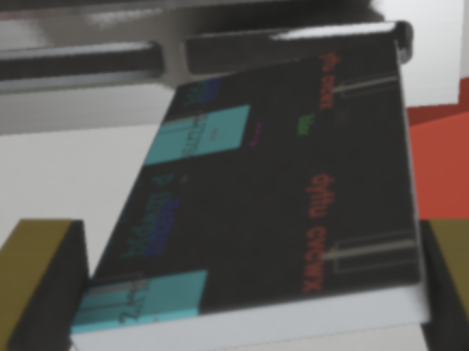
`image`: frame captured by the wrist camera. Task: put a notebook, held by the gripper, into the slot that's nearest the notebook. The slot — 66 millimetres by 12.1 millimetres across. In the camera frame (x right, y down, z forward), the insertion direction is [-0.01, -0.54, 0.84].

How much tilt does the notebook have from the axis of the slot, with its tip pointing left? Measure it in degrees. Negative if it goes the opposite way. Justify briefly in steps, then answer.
Tip at (286, 77)
50 mm back along its center line: (269, 171)
If it were straight, that would be at (291, 173)
The difference has a component of 22.1 px left
At about 4.38 px/mm, that's 22.1 / 4.38 = 5.0 mm
Its rear end leans asin(5.0 / 50) = 6° that way, so its tip points right
Answer: -6
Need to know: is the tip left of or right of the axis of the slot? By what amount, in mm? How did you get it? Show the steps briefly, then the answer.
Tip at (286, 77), slot at (297, 50)
Gap along the axis ≈ 11.3 mm
Pushed straight in, it lands at (285, 60)
Its miss has a component of 11.9 px left
Scale that way ≈ 3.39 px/mm
Offset = 11.9 / 3.39 = 3.5 mm
Answer: 3.5 mm left
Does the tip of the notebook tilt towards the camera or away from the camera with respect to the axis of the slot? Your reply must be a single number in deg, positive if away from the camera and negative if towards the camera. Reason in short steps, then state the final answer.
Tip at (286, 77)
50 mm back along its center line: (269, 171)
If it were straight, that would be at (291, 173)
The difference has a component of 2.8 px towards the camera
At about 3.67 px/mm, that's 2.8 / 3.67 = 0.8 mm
Its rear end leans asin(0.8 / 50) = 1° that way, so its tip points away from the camera
Answer: 1
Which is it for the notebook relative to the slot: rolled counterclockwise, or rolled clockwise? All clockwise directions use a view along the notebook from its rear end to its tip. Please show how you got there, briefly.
Across its tip, its midline runs from (182, 99) to (397, 54)
Matched to the slot, that would run from (177, 80) to (399, 74)
So it's rolled about 11° counterclockwise
Answer: counterclockwise
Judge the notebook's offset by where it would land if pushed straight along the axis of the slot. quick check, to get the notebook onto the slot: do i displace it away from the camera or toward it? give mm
toward the camera, 2.9 mm
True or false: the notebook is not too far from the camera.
False
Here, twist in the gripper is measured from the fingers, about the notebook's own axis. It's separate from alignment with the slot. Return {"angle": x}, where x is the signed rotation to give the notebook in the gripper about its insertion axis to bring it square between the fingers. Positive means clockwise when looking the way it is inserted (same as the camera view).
{"angle": 15}
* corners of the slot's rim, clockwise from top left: (182, 40), (410, 22), (409, 61), (188, 77)
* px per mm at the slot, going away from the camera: 3.1
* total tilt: 6°
